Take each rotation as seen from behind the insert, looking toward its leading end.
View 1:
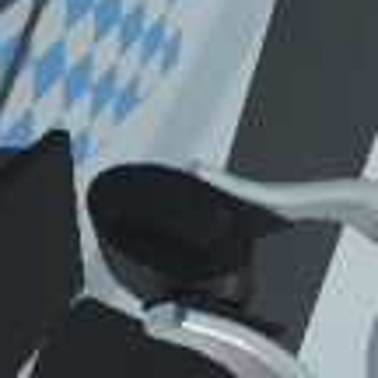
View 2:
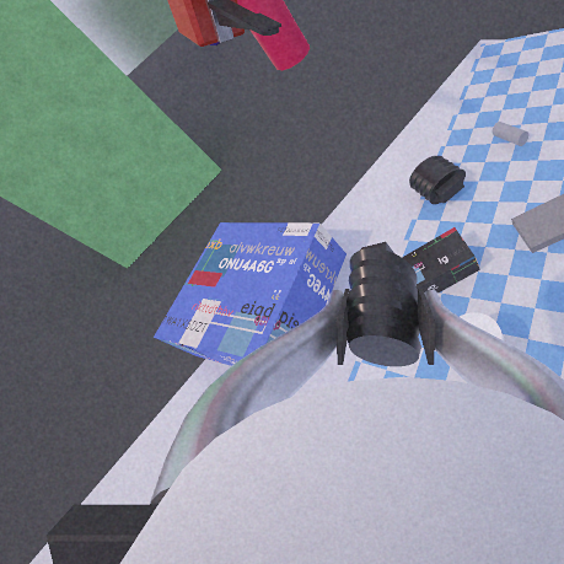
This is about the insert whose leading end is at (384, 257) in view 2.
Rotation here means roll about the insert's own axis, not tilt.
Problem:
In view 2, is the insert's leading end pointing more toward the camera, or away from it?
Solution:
away

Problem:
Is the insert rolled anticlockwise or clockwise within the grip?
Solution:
anticlockwise
